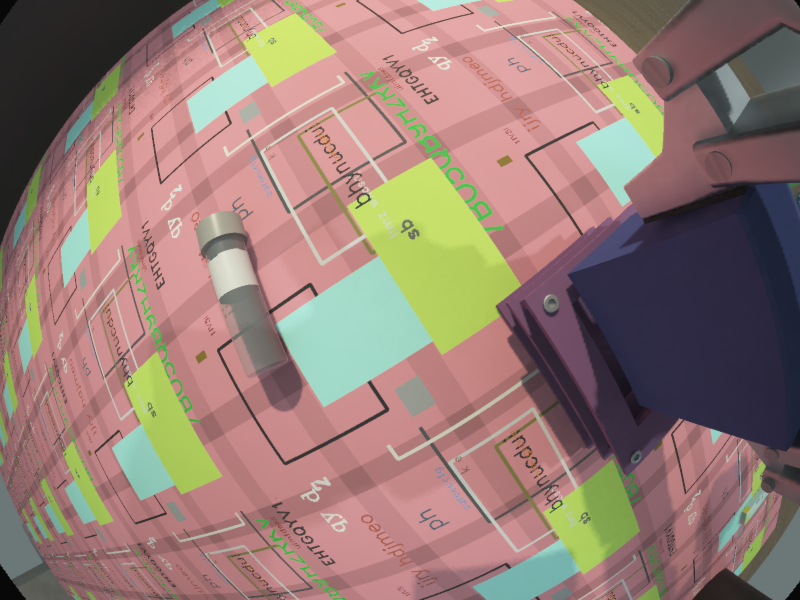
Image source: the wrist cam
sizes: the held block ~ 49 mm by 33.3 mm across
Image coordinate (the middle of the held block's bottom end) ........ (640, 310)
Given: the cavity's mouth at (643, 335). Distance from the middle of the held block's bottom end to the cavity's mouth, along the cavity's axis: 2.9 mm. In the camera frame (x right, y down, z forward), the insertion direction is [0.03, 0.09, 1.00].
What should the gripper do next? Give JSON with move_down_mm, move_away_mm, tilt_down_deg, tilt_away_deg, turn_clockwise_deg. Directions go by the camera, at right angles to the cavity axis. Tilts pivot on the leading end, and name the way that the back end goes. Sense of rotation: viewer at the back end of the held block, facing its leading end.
{"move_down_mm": 8.0, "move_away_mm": 4.4, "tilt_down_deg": 0, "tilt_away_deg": 0, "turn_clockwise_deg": 0}
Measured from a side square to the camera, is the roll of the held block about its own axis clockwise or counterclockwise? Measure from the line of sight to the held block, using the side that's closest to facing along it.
Counterclockwise
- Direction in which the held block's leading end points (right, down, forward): [0.03, 0.09, 1.00]
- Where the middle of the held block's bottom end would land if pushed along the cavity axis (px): (634, 310)
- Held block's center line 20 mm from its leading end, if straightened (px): (686, 306)
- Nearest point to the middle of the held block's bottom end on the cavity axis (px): (649, 335)
